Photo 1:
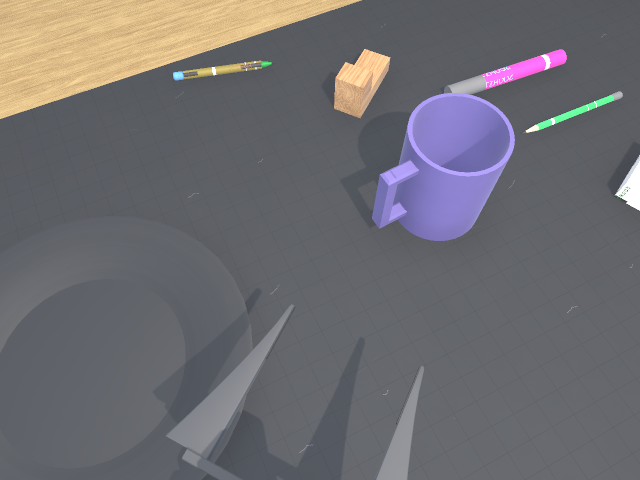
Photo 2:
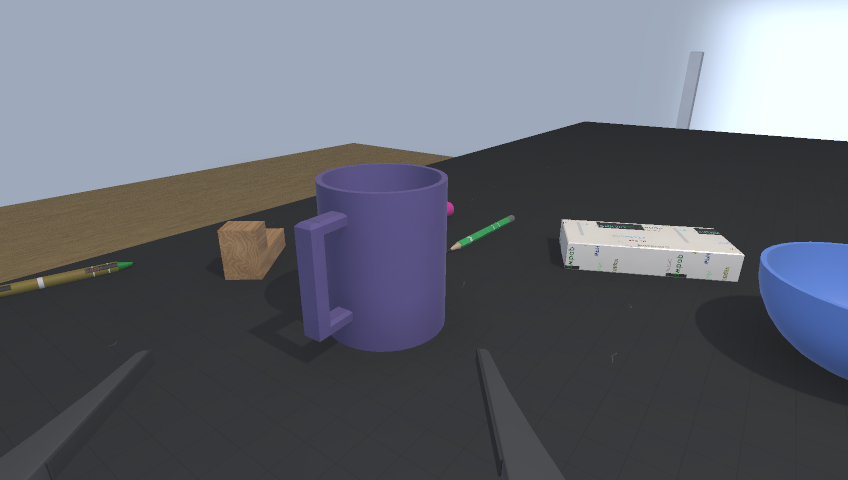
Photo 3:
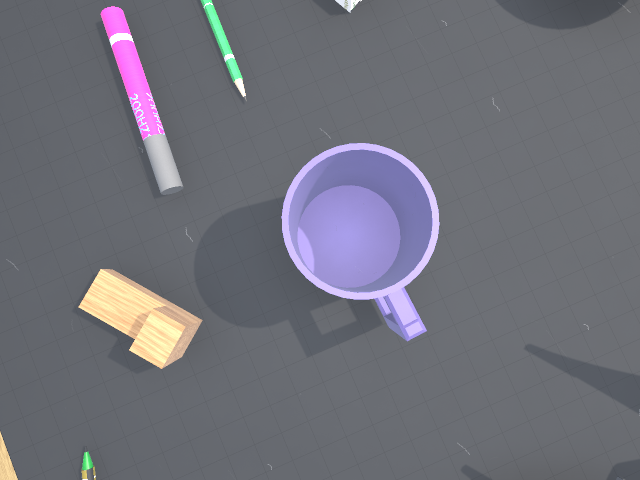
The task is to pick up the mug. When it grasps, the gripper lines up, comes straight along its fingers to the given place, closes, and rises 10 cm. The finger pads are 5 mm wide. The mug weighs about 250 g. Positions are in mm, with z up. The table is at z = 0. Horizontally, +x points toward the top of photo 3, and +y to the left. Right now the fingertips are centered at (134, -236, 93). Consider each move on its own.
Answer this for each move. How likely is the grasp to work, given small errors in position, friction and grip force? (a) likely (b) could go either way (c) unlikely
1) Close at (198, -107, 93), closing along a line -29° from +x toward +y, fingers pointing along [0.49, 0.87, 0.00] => c
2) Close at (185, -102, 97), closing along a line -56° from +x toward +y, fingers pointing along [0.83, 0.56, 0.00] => c
